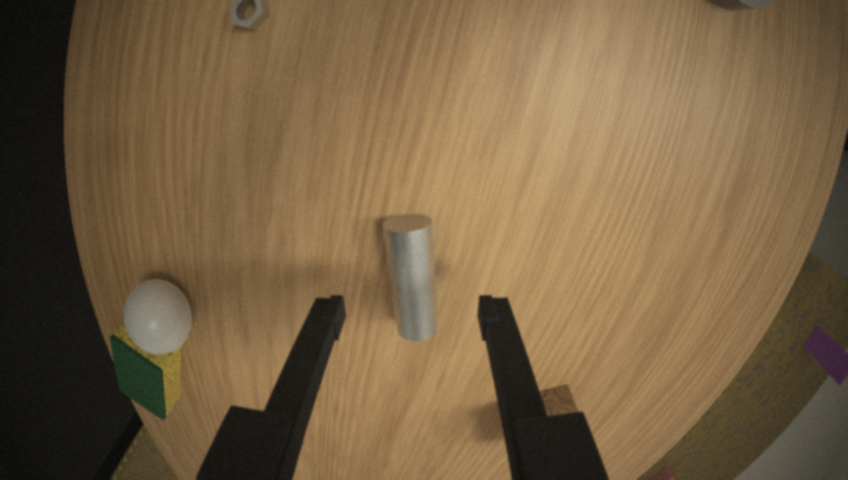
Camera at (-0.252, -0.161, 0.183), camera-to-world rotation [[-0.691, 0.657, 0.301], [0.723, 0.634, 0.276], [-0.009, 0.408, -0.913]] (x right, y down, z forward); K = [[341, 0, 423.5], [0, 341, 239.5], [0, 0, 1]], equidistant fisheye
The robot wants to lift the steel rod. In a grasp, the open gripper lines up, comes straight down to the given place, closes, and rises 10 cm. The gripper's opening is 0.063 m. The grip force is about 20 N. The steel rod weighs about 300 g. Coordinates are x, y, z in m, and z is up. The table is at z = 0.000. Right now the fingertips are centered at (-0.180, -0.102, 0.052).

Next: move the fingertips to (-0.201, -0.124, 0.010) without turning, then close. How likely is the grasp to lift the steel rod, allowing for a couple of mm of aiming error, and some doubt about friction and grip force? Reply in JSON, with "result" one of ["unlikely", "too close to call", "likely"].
{"result": "too close to call"}

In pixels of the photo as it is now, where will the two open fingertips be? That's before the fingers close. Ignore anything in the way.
(353, 214) and (468, 213)

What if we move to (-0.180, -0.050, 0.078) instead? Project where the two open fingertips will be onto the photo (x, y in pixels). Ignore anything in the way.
(424, 398) and (552, 391)

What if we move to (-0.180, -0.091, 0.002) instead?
(376, 268) and (479, 268)

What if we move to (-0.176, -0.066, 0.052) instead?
(396, 351) and (516, 348)

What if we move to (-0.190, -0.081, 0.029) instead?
(394, 293) and (510, 291)
